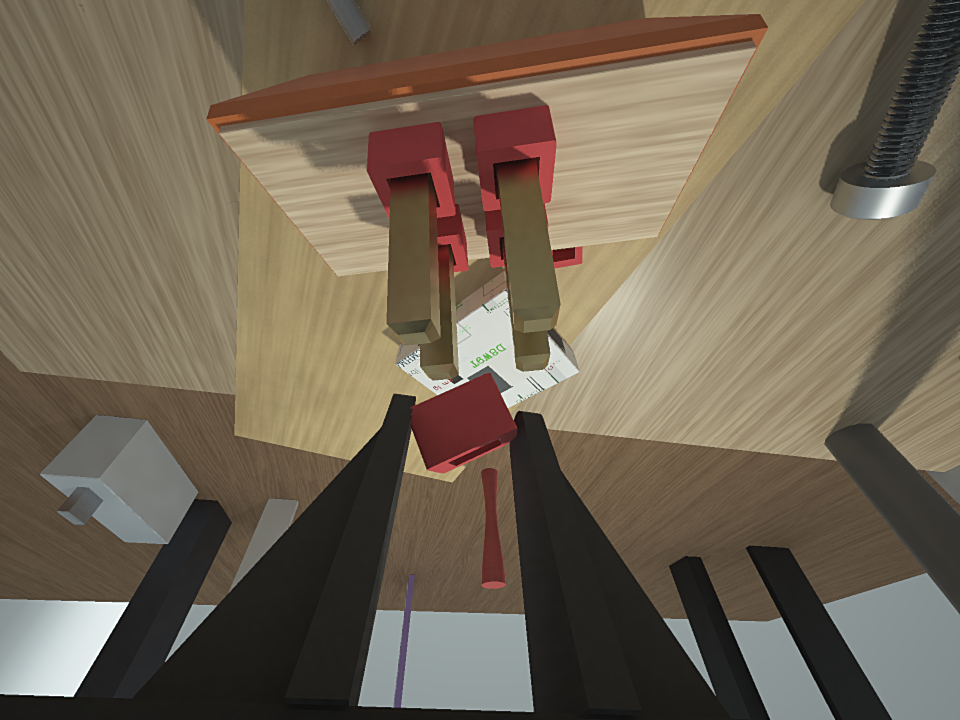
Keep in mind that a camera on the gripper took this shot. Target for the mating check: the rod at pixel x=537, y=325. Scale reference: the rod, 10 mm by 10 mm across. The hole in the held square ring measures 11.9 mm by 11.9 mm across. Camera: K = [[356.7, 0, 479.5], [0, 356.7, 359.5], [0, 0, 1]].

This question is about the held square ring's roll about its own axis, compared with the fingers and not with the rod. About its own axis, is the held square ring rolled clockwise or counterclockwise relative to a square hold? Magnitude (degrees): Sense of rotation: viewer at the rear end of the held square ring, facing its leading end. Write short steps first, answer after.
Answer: Across its leading end, its midline runs from [415, 418] to [492, 383]
Square in the fingers, that would run from [413, 415] to [491, 387]
So it's rolled about 16° counterclockwise
Answer: 16° counterclockwise
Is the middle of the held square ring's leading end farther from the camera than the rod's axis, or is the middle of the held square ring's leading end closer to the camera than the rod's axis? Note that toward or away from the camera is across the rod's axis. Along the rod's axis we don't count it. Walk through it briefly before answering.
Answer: Leading end at [454, 401], rod at [537, 325]
Gap along the axis ≈ 13.5 mm
Pushed straight on, it lands at [452, 348]
Its miss has a component of 15.0 px farther from the camera
Scale that way ≈ 1.76 px/mm
Offset = 15.0 / 1.76 = 8.5 mm
Answer: Farther
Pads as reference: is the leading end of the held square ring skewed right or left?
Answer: Left
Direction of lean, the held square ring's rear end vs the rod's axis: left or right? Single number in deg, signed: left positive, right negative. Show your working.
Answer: Leading end at [454, 401]
10 mm back along its center line: [471, 440]
If it were straight, that would be at [456, 444]
The difference has a component of 15.1 px right
At about 4.42 px/mm, that's 15.1 / 4.42 = 3.4 mm
Its rear end leans asin(3.4 / 10) = 20° that way, so its leading end points left
Answer: -20
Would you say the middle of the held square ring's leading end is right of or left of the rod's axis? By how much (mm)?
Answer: 20.5 mm left
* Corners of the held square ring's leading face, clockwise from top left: [403, 409], [490, 370], [494, 394], [424, 425]
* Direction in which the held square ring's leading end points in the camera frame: [-0.40, -0.85, 0.34]
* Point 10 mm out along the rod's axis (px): [543, 367]
